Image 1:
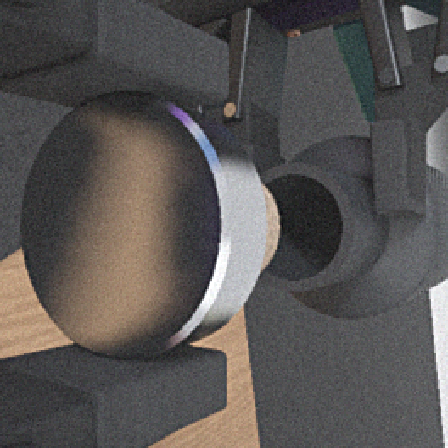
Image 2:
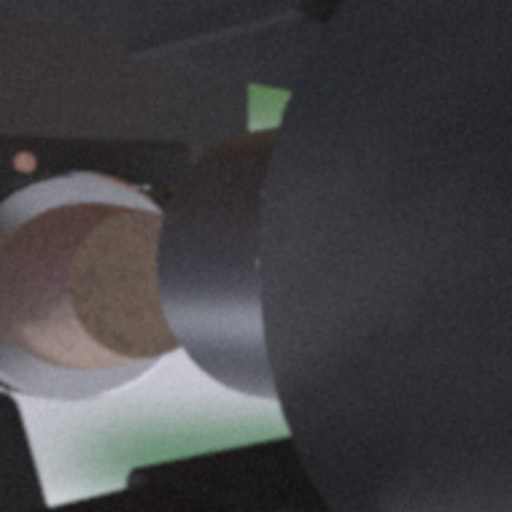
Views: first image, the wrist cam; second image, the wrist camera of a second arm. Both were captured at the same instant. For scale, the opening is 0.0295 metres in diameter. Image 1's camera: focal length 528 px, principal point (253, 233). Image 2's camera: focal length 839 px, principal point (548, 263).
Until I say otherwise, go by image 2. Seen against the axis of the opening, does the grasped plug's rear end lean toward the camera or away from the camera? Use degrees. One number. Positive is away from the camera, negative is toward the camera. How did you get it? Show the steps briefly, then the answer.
Leading end at (147, 284)
30 mm back along its center line: (68, 286)
If it were straight, that would be at (68, 281)
The difference has a component of 0.4 px toward the camera
At about 5.81 px/mm, that's 0.4 / 5.81 = 0.1 mm
Its rear end leans asin(0.1 / 30) = 0° that way
Answer: 0
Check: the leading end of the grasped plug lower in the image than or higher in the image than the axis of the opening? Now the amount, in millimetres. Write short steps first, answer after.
Leading end at (147, 284), opening at (289, 263)
Gap along the axis ≈ 39.2 mm
Pushed straight in, it lands at (290, 288)
Its miss has a component of 25.2 px down in the image
Scale that way ≈ 7.53 px/mm
Offset = 25.2 / 7.53 = 3.3 mm
Answer: Lower, 3.3 mm
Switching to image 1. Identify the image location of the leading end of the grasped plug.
(227, 227)
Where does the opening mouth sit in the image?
(291, 227)
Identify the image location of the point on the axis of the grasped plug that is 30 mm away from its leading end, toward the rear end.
(131, 226)
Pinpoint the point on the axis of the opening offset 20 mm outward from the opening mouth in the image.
(257, 227)
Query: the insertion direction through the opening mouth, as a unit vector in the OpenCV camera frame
[0.48, -0.01, 0.88]
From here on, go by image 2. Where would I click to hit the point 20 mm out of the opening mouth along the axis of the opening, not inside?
(209, 263)
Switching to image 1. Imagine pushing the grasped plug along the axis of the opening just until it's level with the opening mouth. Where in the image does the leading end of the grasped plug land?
(302, 227)
